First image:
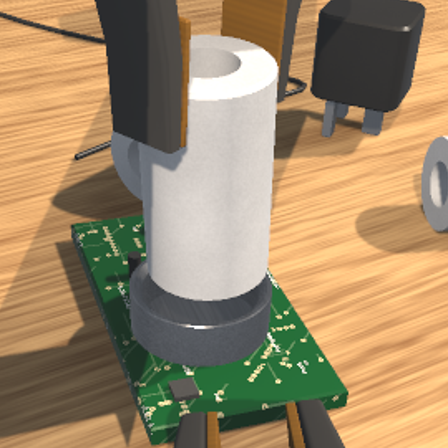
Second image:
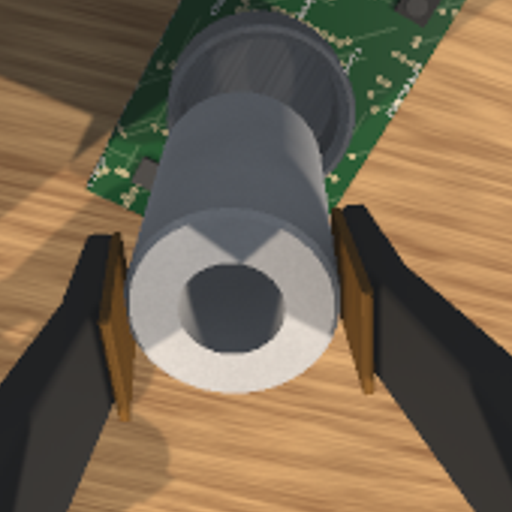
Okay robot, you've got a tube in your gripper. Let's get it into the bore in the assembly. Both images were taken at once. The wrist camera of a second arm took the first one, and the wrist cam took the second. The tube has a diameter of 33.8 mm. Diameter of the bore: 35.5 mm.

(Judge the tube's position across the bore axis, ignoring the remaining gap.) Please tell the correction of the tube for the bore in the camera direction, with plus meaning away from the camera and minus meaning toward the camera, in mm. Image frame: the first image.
+8.3 mm

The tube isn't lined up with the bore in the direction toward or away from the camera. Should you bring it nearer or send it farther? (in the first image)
Farther

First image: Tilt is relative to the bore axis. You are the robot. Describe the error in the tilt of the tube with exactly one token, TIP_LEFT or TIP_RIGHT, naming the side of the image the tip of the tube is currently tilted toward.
TIP_RIGHT

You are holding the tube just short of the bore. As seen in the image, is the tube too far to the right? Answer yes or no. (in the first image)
Yes

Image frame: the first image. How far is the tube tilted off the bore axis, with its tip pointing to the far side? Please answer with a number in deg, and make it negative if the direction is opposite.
2

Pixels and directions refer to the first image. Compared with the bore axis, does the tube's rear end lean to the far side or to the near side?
near side
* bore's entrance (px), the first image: (201, 283)
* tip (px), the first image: (207, 263)
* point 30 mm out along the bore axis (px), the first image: (203, 192)
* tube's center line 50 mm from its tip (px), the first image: (206, 90)
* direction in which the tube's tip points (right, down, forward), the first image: [-0.02, 0.69, 0.72]
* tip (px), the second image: (241, 167)
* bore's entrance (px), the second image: (261, 117)
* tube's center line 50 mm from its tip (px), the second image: (232, 288)
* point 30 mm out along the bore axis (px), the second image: (269, 169)
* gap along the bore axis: 12.6 mm
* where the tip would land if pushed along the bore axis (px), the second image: (239, 146)
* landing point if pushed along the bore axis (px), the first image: (206, 300)
